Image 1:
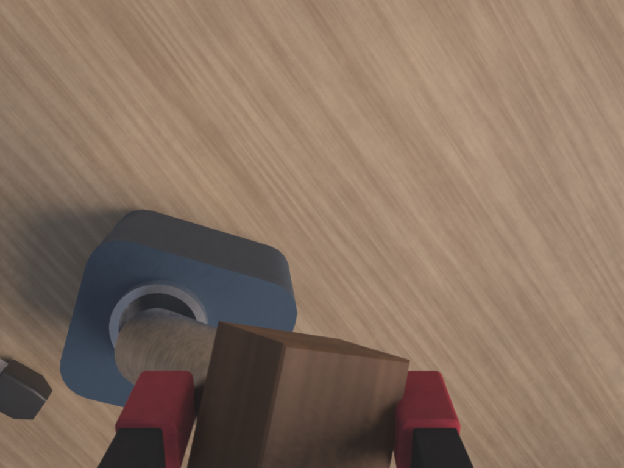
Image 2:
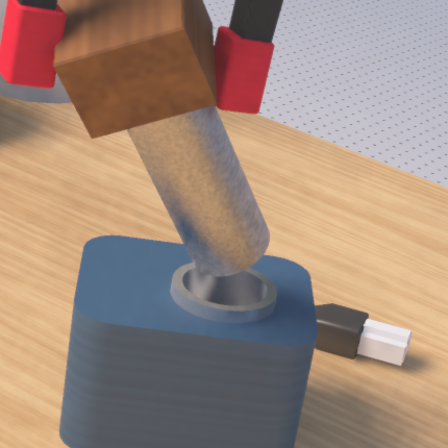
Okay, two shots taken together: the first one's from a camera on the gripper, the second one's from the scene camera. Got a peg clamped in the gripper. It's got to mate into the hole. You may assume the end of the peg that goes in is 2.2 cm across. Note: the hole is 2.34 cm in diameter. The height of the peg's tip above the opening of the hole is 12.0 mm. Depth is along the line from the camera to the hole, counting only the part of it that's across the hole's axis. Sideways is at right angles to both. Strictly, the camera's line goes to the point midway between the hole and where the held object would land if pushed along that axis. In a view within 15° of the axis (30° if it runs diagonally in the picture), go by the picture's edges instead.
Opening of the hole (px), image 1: (158, 329)
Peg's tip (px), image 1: (153, 347)
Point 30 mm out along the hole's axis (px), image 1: (141, 378)
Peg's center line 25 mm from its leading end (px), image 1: (193, 367)
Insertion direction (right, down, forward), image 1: [-0.09, -0.26, 0.96]
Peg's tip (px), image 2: (230, 245)
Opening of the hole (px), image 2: (225, 285)
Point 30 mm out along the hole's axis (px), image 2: (242, 183)
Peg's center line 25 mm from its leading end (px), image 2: (199, 179)
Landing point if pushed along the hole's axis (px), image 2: (224, 285)
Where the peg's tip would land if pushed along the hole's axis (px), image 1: (159, 329)

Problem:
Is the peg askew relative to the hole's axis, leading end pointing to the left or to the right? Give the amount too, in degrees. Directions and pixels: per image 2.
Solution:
25° right

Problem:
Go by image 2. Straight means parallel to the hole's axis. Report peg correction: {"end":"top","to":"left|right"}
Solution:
{"end":"top","to":"right"}

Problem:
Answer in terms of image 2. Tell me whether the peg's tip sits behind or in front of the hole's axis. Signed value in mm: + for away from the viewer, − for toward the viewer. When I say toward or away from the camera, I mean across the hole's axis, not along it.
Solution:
-0.1

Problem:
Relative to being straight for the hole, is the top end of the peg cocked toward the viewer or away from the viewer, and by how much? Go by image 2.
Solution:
Toward the viewer, 23°

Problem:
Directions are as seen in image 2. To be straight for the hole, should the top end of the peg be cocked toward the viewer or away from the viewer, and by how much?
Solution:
Away from the viewer, 23°

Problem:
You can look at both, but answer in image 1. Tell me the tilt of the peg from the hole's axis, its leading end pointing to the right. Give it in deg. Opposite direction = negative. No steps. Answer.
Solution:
-26
